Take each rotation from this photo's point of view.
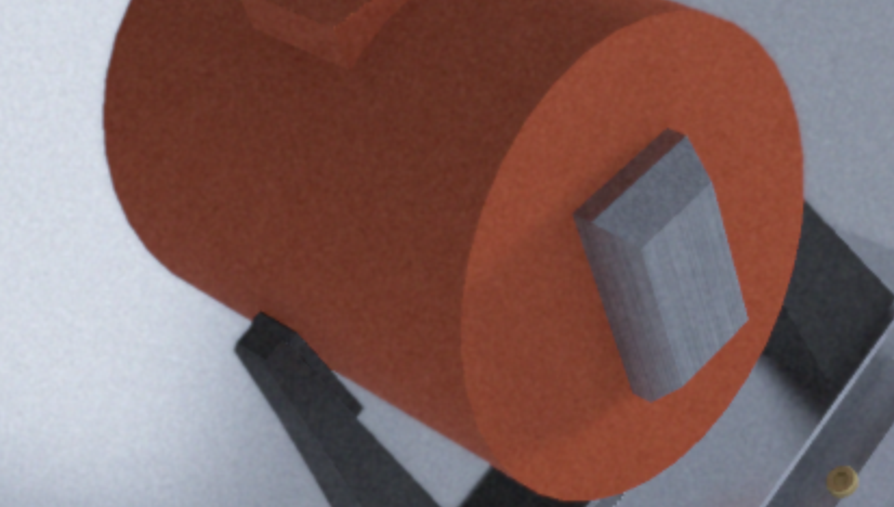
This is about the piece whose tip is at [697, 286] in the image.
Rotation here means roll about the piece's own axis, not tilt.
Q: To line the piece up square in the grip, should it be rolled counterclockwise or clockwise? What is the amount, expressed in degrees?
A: 12° counterclockwise

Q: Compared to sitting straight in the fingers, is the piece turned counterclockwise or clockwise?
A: Clockwise

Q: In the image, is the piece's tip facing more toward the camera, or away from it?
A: Toward
